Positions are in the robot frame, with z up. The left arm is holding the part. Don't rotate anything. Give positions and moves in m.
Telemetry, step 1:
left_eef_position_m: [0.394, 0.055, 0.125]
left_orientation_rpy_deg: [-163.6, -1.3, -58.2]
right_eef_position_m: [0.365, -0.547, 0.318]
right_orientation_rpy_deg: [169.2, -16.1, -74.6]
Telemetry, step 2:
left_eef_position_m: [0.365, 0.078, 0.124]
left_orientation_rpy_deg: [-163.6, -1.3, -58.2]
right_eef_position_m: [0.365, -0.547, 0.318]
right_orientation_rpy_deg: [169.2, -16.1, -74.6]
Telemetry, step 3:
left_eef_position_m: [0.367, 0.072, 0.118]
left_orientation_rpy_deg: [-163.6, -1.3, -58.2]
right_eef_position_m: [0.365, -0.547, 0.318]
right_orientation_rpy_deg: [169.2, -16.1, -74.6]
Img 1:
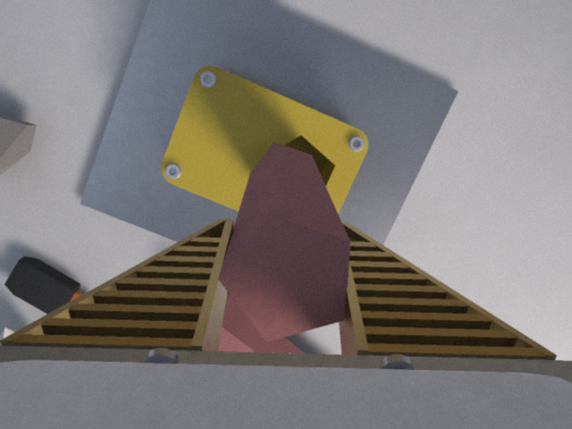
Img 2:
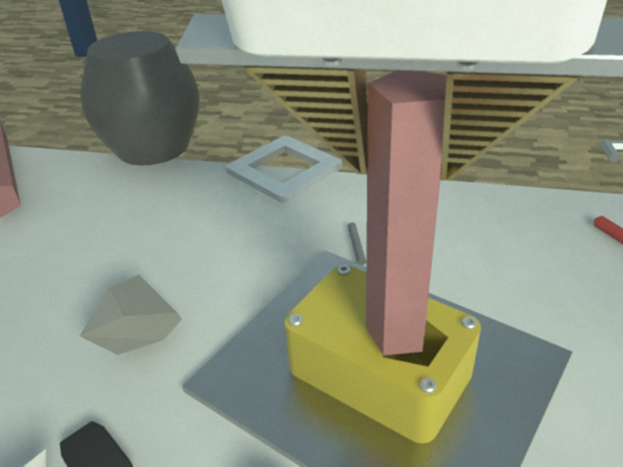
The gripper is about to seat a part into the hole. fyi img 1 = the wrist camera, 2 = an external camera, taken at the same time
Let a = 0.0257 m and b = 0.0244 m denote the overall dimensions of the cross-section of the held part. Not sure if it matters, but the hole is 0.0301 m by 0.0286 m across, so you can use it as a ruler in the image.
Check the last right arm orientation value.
[169.2, -16.1, -74.6]

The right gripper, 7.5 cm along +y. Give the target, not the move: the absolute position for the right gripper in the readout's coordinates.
[0.365, -0.472, 0.318]
